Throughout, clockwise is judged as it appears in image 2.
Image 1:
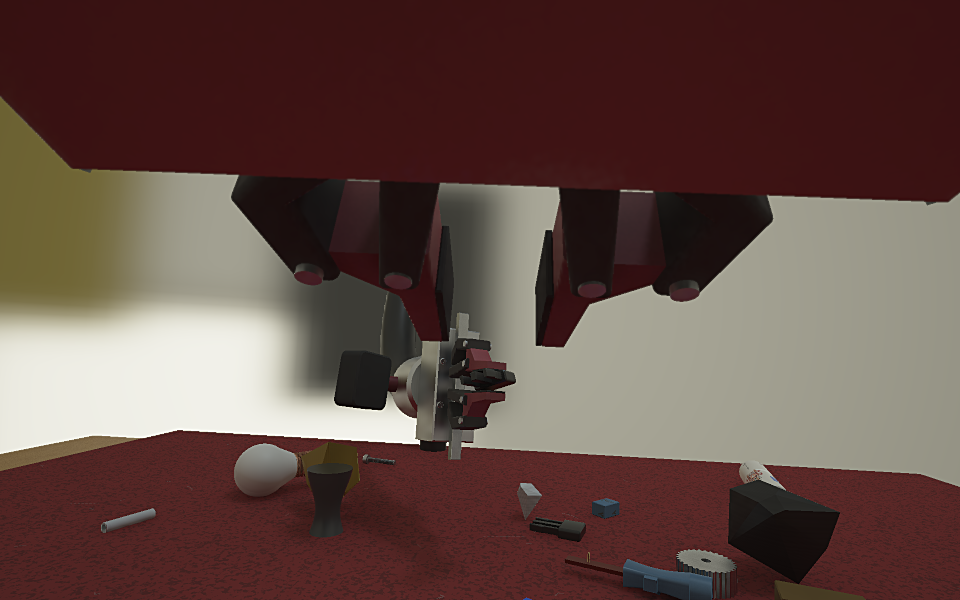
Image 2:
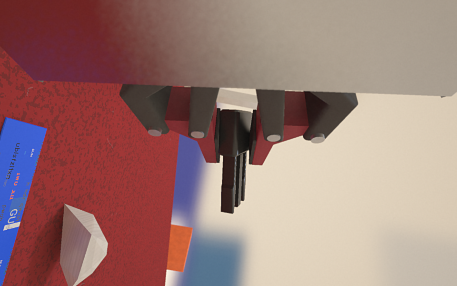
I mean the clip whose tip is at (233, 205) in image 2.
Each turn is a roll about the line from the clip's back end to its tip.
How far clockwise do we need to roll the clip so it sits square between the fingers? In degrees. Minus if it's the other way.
-17
